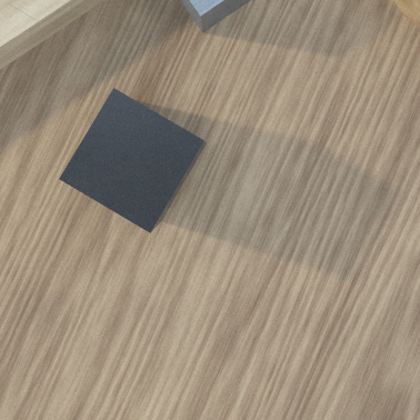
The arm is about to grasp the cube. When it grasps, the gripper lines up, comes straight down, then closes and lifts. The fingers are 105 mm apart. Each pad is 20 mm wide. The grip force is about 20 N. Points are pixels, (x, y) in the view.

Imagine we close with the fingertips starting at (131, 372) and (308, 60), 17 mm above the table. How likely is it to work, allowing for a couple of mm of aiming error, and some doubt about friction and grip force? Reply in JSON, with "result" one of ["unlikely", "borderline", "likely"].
{"result": "unlikely"}
